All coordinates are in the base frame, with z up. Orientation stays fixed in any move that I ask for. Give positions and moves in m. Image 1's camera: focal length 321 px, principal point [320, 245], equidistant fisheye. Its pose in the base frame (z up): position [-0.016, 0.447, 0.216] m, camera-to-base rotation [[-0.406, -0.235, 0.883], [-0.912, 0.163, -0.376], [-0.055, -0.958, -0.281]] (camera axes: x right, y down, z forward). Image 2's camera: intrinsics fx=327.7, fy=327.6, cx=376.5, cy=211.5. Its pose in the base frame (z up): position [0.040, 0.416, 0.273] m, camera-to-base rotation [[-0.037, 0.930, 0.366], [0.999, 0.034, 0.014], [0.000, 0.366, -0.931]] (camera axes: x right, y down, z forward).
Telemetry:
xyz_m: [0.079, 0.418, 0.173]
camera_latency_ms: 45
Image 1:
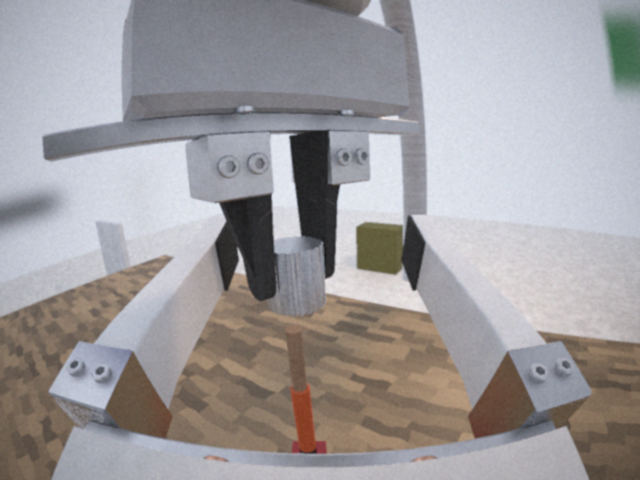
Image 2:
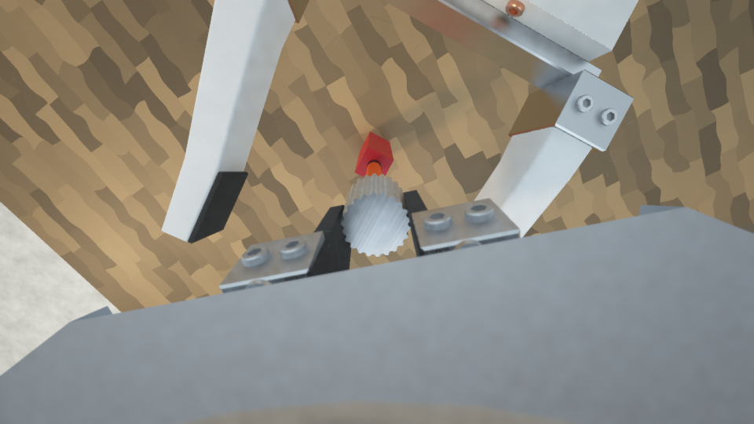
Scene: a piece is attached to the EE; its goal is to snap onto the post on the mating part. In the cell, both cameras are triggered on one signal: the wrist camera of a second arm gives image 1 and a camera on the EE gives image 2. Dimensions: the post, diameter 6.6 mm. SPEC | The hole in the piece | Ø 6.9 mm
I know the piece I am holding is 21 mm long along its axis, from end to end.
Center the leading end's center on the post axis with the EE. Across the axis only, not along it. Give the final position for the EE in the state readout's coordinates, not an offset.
[0.091, 0.417, 0.173]

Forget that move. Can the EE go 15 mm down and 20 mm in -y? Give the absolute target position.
[0.079, 0.398, 0.158]
